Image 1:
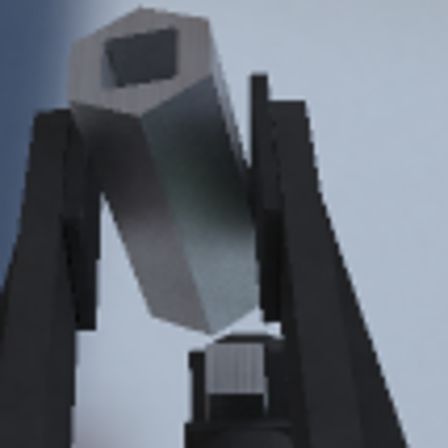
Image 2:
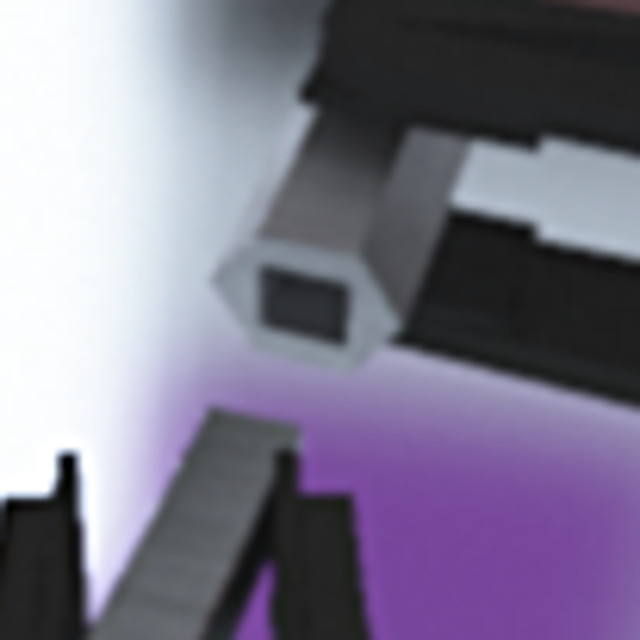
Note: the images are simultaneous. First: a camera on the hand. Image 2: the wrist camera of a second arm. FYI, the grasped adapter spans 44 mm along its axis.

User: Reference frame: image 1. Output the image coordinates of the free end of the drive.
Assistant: (234, 368)
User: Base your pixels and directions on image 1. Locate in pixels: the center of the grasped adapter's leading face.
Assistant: (210, 280)
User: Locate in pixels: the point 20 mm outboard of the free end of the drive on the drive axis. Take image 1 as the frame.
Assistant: (233, 286)
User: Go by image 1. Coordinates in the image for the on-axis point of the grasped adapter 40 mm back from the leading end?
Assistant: (147, 84)
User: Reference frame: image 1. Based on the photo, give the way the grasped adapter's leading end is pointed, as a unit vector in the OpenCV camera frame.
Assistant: [0.21, 0.73, 0.65]
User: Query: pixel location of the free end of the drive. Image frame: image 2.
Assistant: (252, 452)
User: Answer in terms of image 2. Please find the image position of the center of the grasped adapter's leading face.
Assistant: (304, 306)
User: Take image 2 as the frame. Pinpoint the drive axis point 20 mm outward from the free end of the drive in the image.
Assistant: (308, 336)
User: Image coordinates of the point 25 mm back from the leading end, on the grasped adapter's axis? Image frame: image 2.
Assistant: (369, 156)
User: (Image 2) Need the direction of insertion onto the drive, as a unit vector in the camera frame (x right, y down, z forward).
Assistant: [-0.30, 0.60, -0.74]
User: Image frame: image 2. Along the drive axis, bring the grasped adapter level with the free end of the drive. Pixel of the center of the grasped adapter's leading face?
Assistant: (245, 423)
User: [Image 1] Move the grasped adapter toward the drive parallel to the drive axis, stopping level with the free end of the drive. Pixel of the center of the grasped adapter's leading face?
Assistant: (213, 364)
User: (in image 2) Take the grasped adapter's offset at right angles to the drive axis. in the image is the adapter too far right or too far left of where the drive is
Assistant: too far left
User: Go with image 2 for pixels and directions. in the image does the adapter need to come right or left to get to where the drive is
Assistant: right
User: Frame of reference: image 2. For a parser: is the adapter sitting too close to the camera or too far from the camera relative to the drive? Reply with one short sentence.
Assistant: It is too close to the camera.
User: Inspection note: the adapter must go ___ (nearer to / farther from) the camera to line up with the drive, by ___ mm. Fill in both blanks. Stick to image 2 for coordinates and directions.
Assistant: Farther from, 3 mm
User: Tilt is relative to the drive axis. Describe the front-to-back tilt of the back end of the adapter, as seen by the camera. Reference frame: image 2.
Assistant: Leaning toward the camera
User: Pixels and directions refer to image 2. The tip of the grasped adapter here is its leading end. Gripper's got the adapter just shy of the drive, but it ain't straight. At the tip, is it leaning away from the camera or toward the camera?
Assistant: Away
